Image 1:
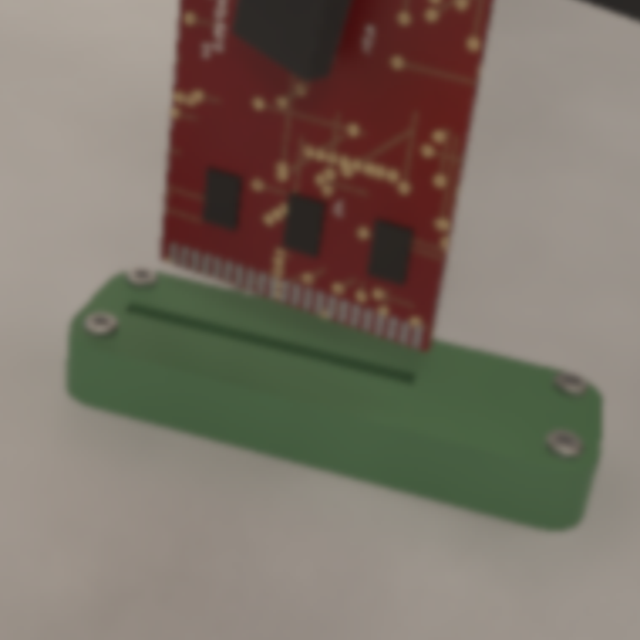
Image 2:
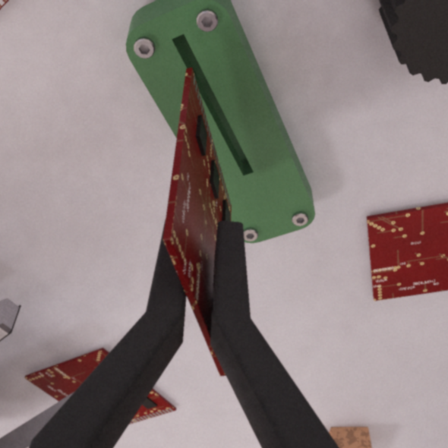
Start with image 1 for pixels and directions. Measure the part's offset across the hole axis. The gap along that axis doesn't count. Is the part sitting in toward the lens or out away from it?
in
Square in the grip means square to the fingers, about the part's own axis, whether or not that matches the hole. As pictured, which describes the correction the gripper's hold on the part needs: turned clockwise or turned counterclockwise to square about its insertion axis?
It needs to be turned clockwise.
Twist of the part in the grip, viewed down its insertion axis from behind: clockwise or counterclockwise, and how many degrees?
Counterclockwise 17°
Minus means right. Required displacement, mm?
2.5 mm
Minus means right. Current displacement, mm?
-2.5 mm
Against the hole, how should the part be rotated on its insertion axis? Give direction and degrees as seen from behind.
Anticlockwise 11°
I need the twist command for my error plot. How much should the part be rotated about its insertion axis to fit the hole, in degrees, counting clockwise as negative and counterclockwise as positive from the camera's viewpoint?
11°
